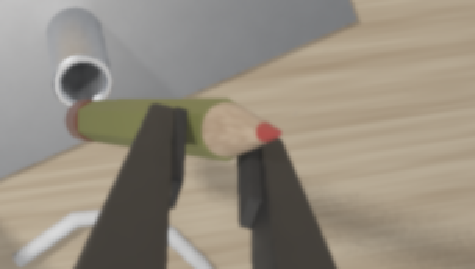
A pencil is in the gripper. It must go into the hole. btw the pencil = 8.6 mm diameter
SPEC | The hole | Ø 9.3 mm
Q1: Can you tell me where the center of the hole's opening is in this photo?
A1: (83, 83)
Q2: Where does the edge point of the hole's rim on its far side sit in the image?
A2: (86, 102)
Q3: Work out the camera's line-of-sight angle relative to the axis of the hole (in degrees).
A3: 26
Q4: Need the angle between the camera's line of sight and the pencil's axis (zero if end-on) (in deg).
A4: 12
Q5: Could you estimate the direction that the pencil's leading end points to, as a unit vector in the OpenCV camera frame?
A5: [-0.34, 0.05, 0.94]
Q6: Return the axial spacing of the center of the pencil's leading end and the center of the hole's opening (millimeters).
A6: 13.2
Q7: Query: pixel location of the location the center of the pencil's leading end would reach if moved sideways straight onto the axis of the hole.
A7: (87, 110)
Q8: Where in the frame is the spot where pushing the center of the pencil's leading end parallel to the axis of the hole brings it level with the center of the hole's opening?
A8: (80, 92)
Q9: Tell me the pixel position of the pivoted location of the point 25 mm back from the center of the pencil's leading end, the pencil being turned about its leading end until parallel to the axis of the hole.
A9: (94, 180)
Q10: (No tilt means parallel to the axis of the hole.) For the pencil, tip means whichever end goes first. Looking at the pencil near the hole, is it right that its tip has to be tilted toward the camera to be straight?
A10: Yes
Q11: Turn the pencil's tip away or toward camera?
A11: toward
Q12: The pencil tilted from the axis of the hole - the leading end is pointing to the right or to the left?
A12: Left
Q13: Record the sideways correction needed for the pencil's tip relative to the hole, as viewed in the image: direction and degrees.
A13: Right, 12°
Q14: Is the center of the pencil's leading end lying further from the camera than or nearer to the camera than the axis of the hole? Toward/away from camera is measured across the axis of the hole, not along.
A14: Further
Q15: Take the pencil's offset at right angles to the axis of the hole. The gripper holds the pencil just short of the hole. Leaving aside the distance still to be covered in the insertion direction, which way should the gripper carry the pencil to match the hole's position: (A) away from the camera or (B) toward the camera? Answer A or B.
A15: B
